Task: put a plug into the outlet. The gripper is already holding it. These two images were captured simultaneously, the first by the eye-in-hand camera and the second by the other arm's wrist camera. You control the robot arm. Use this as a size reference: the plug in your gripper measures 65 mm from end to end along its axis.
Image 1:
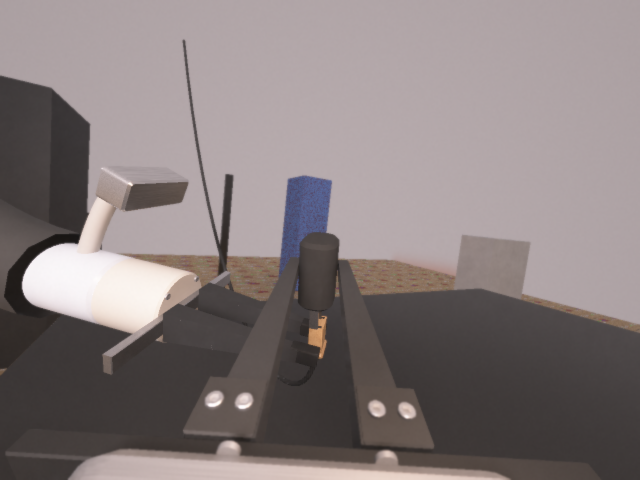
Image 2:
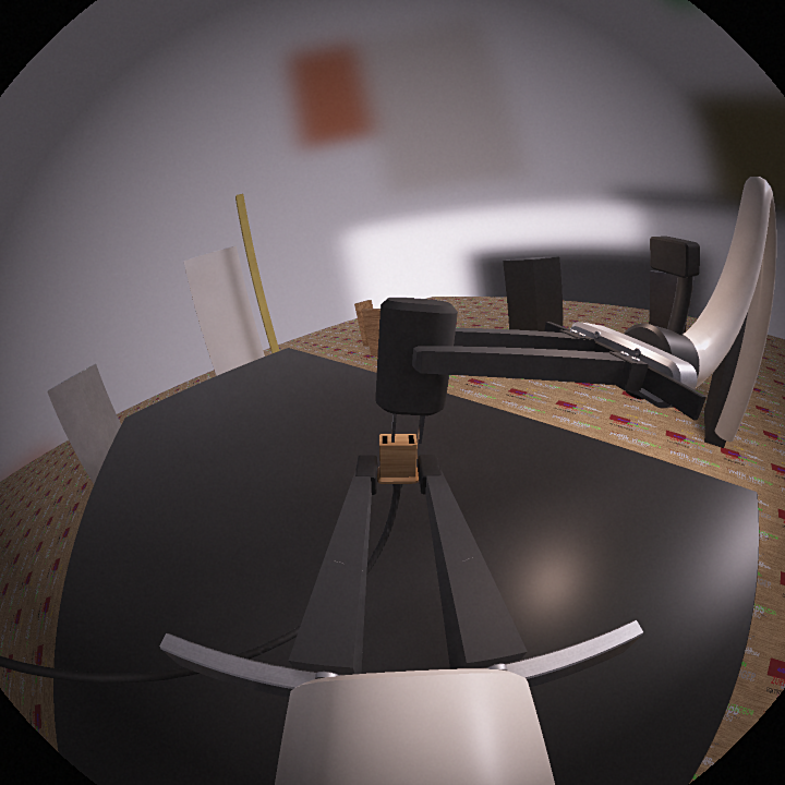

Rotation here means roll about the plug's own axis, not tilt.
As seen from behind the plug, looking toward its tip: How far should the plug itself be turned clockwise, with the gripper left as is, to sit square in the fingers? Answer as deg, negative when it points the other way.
-10

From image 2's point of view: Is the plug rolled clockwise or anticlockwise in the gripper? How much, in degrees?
10 deg clockwise

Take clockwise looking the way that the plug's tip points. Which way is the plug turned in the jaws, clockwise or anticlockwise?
clockwise

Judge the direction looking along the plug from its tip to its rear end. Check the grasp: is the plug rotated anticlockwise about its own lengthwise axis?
yes
